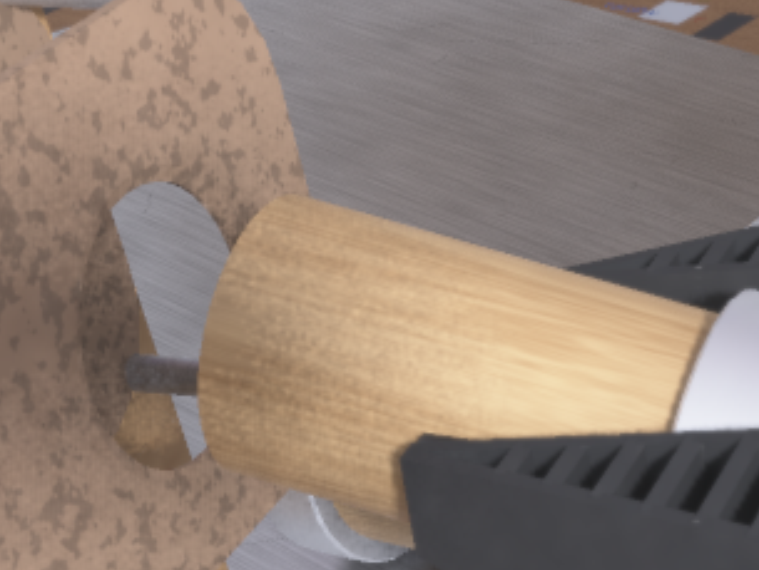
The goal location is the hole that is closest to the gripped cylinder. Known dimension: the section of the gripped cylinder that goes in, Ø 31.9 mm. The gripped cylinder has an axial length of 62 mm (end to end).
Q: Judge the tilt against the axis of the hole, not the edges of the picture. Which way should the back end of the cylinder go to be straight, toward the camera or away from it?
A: Toward the camera, by 7.1°.
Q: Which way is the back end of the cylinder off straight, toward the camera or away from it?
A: Away from the camera, by 7.1°.
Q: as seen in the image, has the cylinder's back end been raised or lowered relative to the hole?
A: it's been lowered.
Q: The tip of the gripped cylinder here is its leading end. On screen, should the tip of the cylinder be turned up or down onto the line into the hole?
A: down
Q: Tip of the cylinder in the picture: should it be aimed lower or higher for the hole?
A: lower
